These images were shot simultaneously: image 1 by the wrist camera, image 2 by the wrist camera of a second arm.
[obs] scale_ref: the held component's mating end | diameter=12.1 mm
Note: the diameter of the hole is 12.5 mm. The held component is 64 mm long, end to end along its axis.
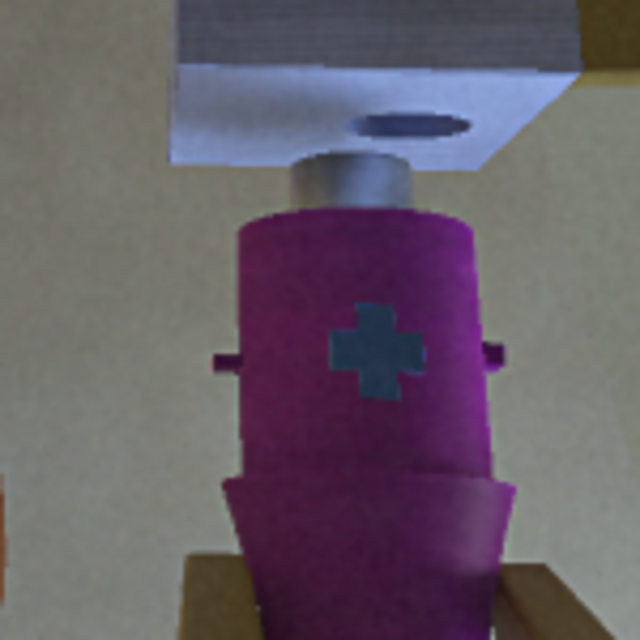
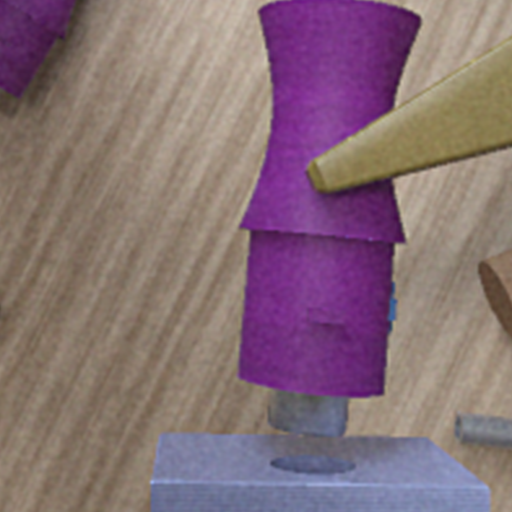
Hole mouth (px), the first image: (406, 126)
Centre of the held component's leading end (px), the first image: (349, 167)
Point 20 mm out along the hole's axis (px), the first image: (416, 337)
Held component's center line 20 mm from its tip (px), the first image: (360, 379)
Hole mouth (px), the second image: (313, 464)
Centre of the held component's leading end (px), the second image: (306, 428)
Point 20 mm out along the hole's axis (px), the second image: (311, 325)
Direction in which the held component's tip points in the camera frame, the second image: [-0.10, 0.99, -0.13]
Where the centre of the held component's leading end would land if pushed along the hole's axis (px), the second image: (306, 456)
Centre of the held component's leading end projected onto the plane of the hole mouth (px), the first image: (348, 126)

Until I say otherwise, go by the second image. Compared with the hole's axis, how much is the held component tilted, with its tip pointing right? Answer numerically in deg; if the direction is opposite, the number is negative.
-5

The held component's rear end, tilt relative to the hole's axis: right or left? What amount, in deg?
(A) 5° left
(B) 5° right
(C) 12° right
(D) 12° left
B

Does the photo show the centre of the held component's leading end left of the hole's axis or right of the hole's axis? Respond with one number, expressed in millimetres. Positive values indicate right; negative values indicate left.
-0.9

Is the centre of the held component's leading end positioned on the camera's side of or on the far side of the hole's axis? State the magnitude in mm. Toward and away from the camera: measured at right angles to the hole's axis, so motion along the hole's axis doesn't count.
5.6 mm to the far side

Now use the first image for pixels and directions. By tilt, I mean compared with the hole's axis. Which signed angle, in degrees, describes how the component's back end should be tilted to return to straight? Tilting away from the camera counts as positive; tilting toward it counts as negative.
+5°

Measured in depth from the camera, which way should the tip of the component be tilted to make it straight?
Toward the camera
